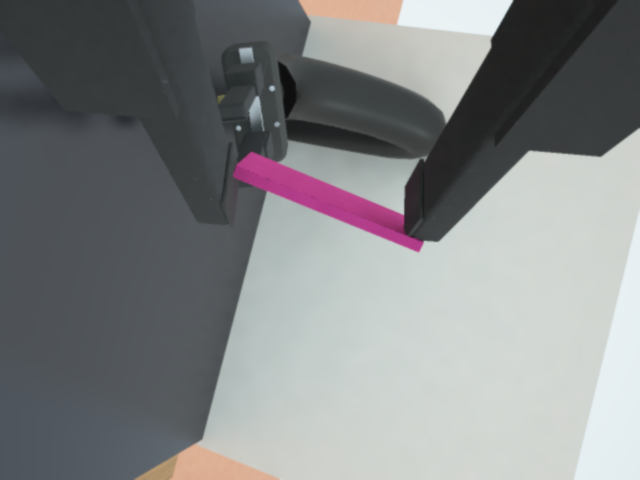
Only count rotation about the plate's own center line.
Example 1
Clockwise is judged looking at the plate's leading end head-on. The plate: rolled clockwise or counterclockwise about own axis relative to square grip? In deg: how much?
counterclockwise, 18°

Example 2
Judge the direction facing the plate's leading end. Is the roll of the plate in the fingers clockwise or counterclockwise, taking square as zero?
counterclockwise
